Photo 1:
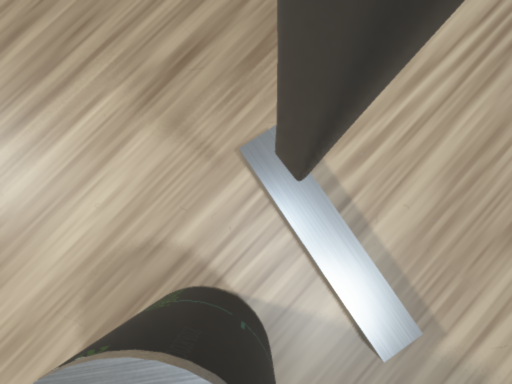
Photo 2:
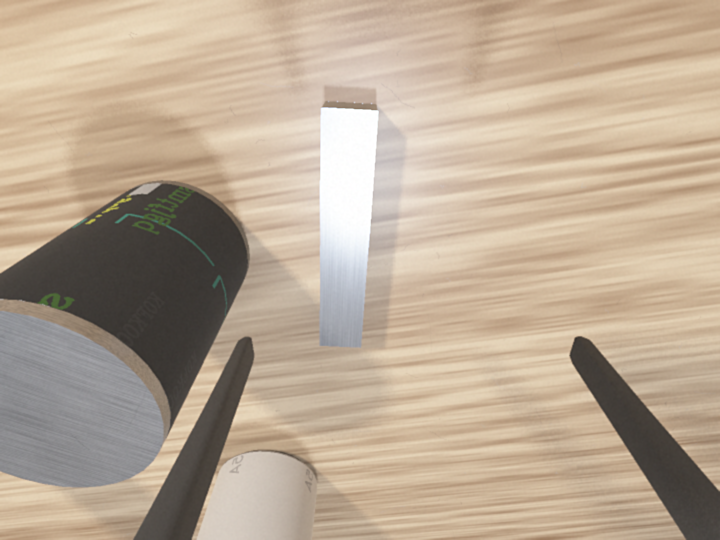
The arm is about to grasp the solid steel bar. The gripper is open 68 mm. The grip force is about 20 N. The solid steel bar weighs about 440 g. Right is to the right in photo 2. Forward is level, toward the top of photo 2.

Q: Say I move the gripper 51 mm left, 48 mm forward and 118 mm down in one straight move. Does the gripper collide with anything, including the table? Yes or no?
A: No

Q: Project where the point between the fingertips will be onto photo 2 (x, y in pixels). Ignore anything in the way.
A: [264, 65]
